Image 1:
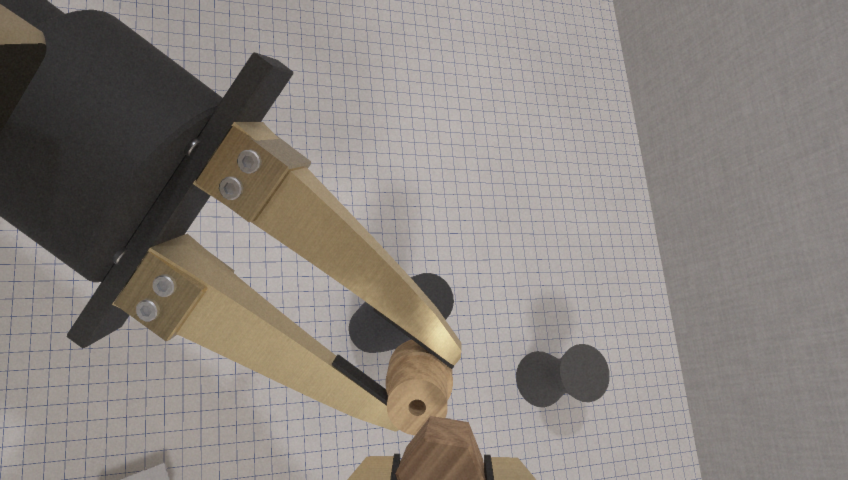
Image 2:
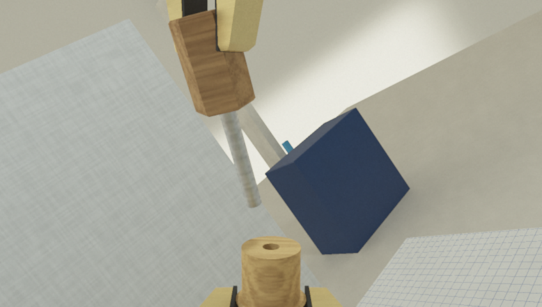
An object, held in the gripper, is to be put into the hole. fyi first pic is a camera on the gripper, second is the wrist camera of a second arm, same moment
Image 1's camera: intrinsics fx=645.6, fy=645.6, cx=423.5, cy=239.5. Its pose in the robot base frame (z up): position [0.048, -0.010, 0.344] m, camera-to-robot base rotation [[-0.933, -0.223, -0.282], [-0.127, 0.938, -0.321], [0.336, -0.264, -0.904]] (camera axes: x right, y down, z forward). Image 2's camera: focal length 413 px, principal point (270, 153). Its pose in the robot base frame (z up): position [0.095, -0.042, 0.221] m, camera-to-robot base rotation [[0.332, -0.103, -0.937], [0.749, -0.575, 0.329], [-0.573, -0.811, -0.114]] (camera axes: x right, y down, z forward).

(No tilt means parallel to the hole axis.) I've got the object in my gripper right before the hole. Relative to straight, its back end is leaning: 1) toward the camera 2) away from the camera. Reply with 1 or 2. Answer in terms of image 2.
1
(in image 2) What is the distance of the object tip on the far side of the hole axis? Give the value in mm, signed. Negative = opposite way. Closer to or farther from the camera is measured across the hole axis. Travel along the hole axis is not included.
6.0
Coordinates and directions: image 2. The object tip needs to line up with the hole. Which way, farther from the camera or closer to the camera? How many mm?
closer, 6.0 mm
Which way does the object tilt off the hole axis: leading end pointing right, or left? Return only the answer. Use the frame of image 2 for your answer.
right
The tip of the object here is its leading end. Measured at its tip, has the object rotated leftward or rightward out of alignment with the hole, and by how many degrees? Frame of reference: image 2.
Rightward, 14°
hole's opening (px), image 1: (417, 407)
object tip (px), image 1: (447, 426)
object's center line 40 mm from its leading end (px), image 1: (442, 469)
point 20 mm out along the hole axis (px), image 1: (413, 451)
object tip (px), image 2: (254, 204)
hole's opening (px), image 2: (271, 246)
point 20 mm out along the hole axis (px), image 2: (271, 167)
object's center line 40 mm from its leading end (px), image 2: (210, 51)
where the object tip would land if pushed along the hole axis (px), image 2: (254, 238)
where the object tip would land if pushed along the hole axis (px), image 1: (447, 408)
